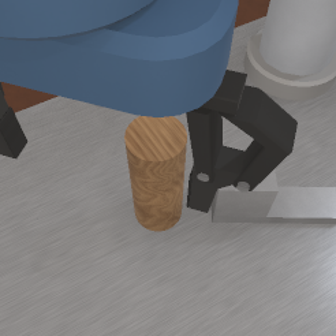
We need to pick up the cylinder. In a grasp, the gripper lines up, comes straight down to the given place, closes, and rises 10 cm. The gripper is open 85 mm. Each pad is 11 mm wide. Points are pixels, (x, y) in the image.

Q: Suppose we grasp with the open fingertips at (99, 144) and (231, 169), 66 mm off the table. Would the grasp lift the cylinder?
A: Yes
